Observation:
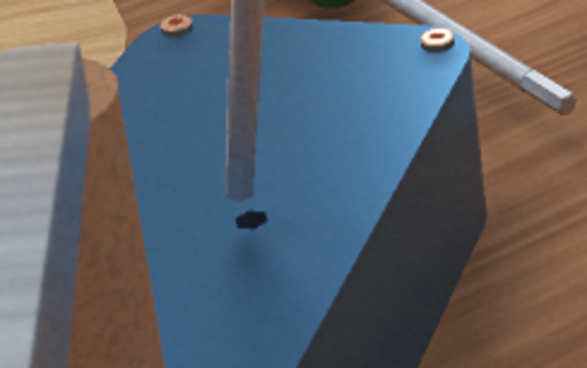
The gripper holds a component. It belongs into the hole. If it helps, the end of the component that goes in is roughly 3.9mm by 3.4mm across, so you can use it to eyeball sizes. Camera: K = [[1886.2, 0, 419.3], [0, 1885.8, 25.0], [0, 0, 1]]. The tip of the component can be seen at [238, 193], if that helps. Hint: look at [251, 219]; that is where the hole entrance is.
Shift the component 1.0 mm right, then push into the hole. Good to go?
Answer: Not yet. Swing the component's back end 10 deg left and 5 deg to the far side, pivoting on its tip. Then make that move, and slide it straight in.

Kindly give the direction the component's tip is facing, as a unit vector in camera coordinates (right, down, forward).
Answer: [-0.09, 0.86, 0.51]

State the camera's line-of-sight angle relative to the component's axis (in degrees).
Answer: 54 deg

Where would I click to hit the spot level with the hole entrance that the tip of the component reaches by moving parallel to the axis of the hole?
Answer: [243, 219]

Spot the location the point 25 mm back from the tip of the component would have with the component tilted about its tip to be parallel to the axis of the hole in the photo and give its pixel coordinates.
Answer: [207, 17]
